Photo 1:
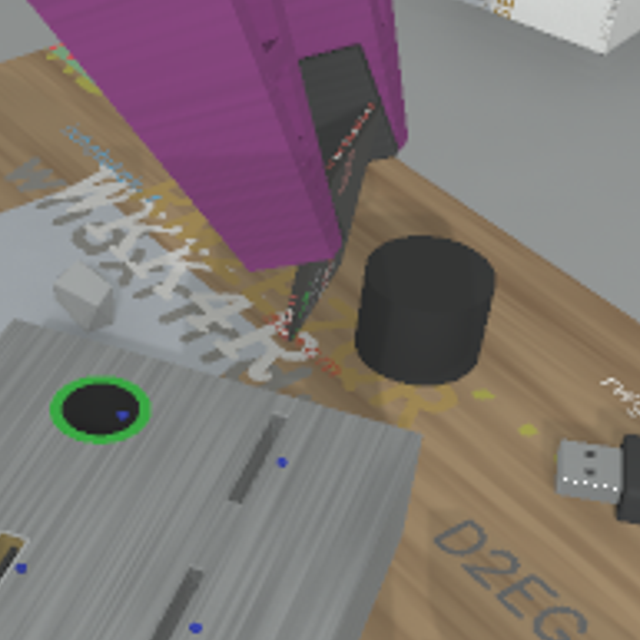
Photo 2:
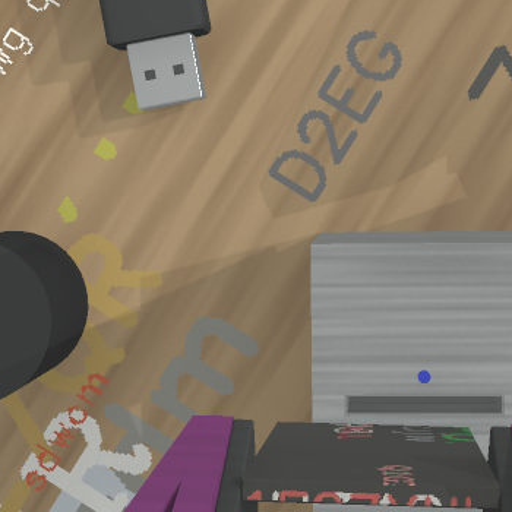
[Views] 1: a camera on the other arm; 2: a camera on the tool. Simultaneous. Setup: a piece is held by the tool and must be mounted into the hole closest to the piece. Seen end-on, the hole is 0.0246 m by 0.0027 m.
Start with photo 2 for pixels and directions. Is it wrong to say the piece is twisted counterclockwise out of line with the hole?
Yes
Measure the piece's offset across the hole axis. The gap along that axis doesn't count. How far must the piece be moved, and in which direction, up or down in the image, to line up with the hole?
4 mm down
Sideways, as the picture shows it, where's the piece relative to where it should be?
Too far left
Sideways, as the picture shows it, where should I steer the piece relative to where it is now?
Further right
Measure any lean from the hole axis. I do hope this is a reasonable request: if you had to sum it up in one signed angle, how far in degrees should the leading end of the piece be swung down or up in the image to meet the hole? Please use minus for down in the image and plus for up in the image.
+6°
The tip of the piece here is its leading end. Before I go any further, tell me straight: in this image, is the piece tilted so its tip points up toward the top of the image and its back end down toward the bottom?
No
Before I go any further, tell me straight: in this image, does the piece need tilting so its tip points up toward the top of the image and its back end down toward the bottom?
Yes
